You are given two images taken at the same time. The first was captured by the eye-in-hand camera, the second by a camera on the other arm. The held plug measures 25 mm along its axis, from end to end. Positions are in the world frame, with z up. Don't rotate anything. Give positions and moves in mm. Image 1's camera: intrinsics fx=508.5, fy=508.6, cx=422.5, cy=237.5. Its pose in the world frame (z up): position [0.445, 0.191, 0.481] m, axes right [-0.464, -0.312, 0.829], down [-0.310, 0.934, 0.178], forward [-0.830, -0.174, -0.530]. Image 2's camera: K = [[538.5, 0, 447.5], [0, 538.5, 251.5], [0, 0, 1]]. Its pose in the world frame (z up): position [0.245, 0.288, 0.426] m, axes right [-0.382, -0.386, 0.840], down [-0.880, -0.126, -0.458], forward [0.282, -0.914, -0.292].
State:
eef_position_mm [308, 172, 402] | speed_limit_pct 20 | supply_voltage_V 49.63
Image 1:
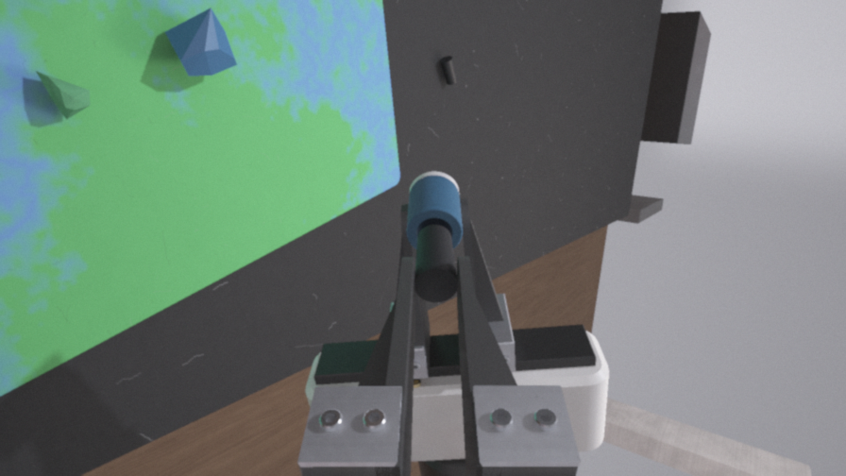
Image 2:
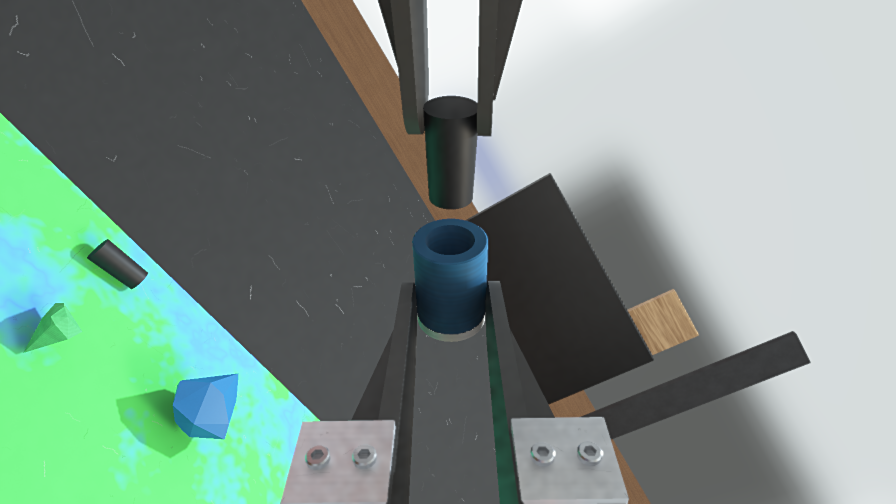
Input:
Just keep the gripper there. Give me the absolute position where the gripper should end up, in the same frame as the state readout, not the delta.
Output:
[308, 172, 402]

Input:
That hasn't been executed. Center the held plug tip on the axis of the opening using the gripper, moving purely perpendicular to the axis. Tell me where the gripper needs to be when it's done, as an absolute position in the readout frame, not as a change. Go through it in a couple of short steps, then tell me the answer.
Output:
Now at [308, 172, 402]
Move by [-3, 3, -1]
x: 308 - 3 = 305
y: 172 + 3 = 175
z: 402 - 1 = 401
Answer: [305, 175, 401]

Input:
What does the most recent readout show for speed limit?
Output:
20%
